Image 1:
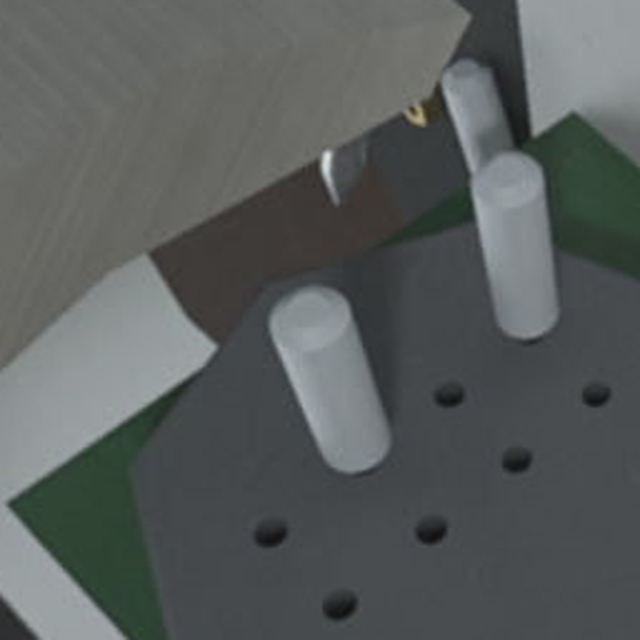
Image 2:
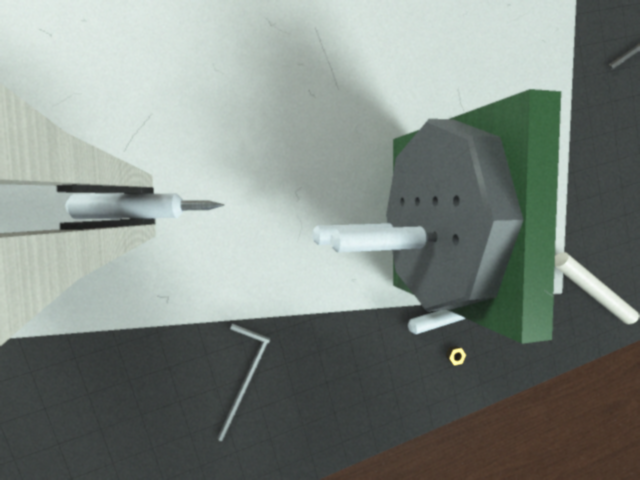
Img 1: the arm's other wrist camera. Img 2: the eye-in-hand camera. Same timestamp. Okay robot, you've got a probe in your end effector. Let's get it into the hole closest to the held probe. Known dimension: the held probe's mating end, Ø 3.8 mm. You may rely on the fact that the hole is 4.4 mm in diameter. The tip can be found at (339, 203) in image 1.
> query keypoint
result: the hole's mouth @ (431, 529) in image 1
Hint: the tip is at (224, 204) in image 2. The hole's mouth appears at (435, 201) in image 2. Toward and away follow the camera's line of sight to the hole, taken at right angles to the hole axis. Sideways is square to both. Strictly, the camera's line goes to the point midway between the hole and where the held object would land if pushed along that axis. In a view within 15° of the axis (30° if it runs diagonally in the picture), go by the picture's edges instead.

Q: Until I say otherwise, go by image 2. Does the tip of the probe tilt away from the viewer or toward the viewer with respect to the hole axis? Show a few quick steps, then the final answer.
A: If it were straight, the probe would be seen about 88° from end-on
It's seen about 103° from end-on
Its tail end leans 103 - 88 = 15° away from the viewer, so its tip points toward the viewer
Answer: Toward
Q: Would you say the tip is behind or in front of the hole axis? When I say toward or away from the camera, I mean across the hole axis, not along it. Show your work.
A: Image 2: tip at (224, 204), hole at (435, 201)
Image 1: tip at (339, 203), hole at (431, 529)
Let g be the gap along the axis, d the offset away from image 2's camera, and s the offset downward in image 2
s ≈ 0.1 mm
In image 2 it looks 73.2 mm out along the axis: 0.85 g + 0.52 d = 73.2
In image 1 it looks 1.0 mm across the axis (right is positive): 0.92 d - 0.39 s = 1.0
Solving: g = 85.4 mm, d = 1.1 mm
Answer: Behind
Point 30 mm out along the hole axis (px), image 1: (403, 440)
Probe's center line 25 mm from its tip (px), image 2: (154, 205)
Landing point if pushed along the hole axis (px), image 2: (433, 201)
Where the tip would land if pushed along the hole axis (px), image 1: (438, 523)
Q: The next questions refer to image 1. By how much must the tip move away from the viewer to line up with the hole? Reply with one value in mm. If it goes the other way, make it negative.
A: -0.5
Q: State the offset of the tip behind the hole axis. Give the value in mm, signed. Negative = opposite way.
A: 0.5
